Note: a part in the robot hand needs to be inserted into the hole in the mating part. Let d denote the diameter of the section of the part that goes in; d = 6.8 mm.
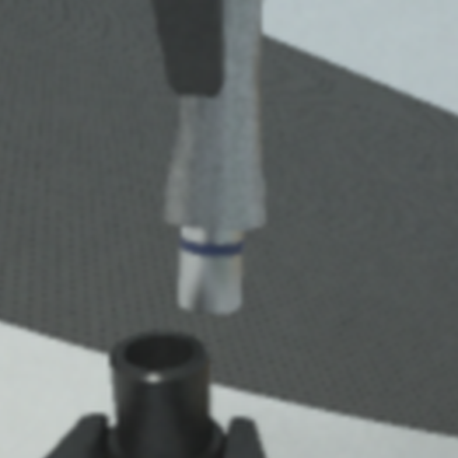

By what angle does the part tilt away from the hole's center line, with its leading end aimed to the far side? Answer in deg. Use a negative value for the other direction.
-8
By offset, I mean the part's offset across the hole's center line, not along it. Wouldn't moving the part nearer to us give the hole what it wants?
Yes
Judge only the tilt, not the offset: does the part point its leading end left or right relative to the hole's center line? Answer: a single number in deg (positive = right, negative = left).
-5
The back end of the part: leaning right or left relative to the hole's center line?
right
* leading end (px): (209, 304)
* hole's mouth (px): (158, 352)
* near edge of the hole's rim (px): (158, 370)
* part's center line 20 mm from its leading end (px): (218, 123)
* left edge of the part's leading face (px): (178, 303)
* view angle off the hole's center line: 60 degrees
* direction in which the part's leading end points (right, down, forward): [-0.06, 1.00, 0.01]
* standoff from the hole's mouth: 2.1 mm
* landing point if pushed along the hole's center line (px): (209, 321)
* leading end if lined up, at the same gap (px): (157, 334)
